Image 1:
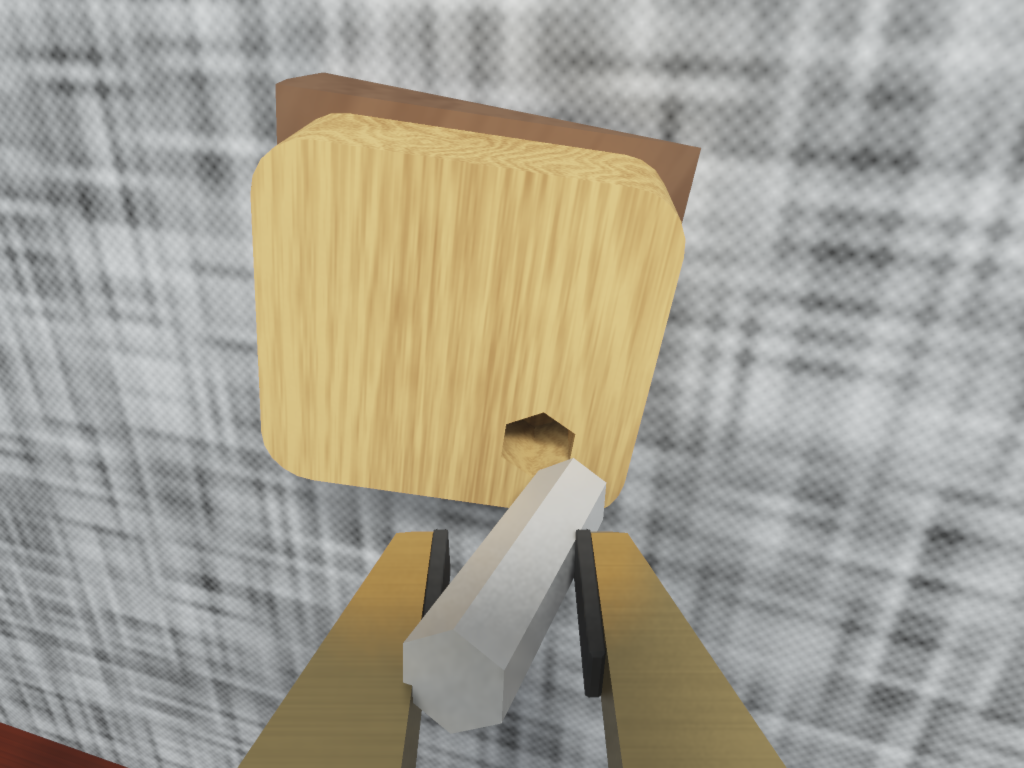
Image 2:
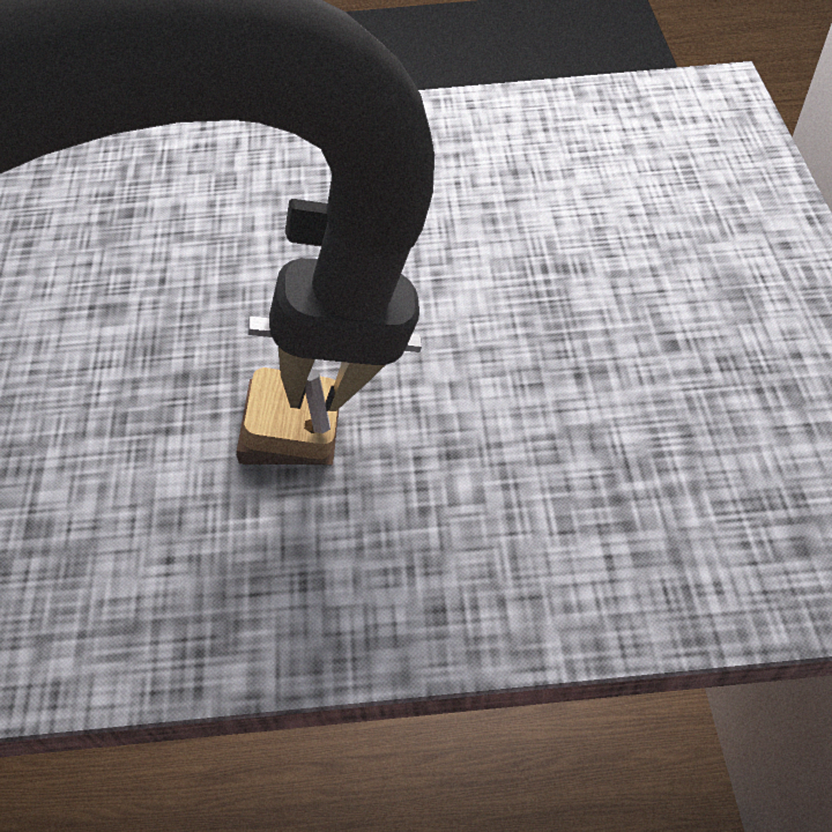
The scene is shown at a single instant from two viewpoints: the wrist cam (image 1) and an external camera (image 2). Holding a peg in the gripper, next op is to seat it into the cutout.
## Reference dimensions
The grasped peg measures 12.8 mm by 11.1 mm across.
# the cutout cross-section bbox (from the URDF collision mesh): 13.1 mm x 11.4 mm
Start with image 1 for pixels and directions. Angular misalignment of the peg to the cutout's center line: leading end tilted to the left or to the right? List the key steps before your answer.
Leading end at [570, 494]
30 mm back along its center line: [508, 593]
If it were straight, that would be at [573, 645]
The difference has a component of 65.1 px to the left
At about 8.05 px/mm, that's 65.1 / 8.05 = 8.1 mm
Its tail end leans asin(8.1 / 30) = 16° that way, so its leading end points to the right
Answer: right

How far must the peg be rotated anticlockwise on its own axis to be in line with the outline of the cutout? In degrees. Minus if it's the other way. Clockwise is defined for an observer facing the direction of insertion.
-7

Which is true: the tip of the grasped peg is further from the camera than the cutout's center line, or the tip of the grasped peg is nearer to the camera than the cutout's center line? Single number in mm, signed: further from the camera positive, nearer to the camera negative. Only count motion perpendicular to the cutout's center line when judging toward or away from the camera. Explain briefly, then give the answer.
Image 1: leading end at [570, 494], cutout at [537, 445]
Image 2: leading end at [322, 427], cutout at [312, 425]
Let g be the gap along the axis, d the offset away from image 1's camera, and s the offset to the right in image 1
s ≈ 5.5 mm
In image 1 it looks 7.6 mm out along the axis: 0.57 g + 0.82 d - 0.03 s = 7.6
In image 2 it looks 0.3 mm out along the axis: 0.57 g - 0.8 d + 0.17 s = 0.3
Solving: g = 6.2 mm, d = 5.2 mm
Answer: 5.2

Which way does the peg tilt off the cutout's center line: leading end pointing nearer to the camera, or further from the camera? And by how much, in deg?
13° further
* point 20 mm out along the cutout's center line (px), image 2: [316, 409]
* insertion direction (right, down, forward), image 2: [-0.21, 0.57, 0.79]
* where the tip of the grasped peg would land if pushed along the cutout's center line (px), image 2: [321, 432]
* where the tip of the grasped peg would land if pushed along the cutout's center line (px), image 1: [570, 472]

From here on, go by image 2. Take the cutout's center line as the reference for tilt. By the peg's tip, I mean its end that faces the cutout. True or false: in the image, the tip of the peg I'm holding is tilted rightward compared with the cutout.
True

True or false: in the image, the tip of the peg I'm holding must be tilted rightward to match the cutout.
False
